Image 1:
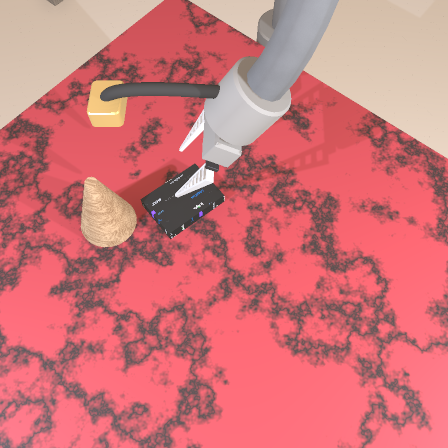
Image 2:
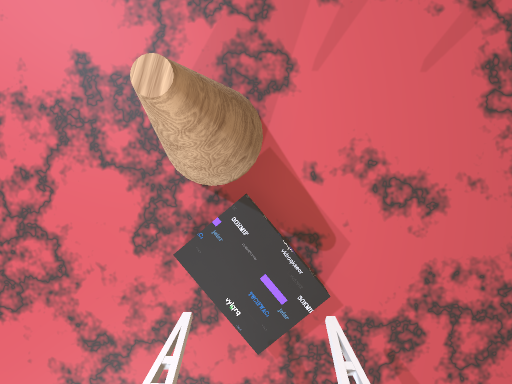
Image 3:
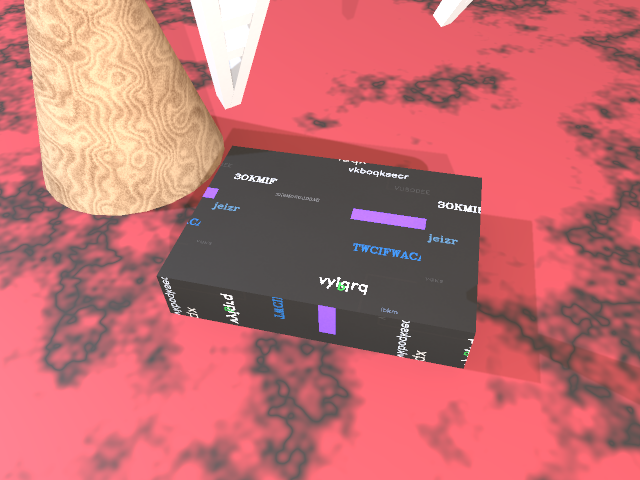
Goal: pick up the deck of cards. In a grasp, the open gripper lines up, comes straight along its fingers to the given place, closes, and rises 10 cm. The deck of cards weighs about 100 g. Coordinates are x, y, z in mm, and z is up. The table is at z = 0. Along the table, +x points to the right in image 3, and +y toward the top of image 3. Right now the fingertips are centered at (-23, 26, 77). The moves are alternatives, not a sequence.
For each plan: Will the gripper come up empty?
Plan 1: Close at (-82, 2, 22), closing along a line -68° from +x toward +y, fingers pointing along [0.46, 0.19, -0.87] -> Yes.
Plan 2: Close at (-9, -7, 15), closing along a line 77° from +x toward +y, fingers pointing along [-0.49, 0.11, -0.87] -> Yes.
